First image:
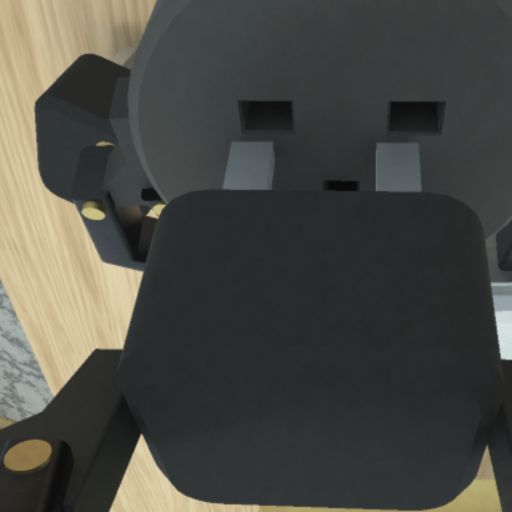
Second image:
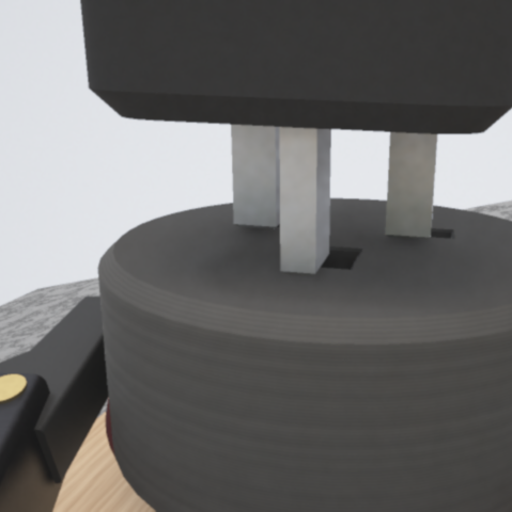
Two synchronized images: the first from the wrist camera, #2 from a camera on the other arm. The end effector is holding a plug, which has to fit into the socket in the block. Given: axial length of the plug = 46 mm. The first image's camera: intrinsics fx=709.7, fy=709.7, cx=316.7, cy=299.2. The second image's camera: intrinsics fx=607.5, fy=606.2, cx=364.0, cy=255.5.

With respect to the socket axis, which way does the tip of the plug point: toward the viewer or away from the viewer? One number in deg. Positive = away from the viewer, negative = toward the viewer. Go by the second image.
+1

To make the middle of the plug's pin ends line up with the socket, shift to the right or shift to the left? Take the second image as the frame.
right

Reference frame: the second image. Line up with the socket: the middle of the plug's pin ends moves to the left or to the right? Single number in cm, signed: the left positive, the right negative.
-0.34

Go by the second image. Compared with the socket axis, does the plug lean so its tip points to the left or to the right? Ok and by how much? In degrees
0 deg

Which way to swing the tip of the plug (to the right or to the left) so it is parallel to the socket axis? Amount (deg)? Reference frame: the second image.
0 deg

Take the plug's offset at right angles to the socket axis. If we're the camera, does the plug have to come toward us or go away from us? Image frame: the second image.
away from us

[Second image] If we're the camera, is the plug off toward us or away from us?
toward us

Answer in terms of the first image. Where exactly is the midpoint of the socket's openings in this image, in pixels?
(340, 168)

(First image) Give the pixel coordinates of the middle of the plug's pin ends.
(326, 196)

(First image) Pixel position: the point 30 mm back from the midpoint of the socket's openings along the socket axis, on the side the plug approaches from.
(333, 315)

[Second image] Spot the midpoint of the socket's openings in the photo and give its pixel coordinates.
(344, 242)

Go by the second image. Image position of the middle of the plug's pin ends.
(319, 248)

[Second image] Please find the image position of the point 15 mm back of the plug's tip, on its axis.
(320, 131)

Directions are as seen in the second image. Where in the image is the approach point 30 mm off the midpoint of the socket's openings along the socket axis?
(351, 10)

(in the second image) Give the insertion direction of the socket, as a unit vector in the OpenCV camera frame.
[-0.04, 0.96, 0.27]

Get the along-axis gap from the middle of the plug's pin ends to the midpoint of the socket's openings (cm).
0.04 cm

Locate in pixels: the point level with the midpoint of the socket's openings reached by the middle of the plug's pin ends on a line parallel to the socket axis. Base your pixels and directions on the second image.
(319, 251)

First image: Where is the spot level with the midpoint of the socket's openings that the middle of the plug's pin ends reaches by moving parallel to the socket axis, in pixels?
(326, 194)
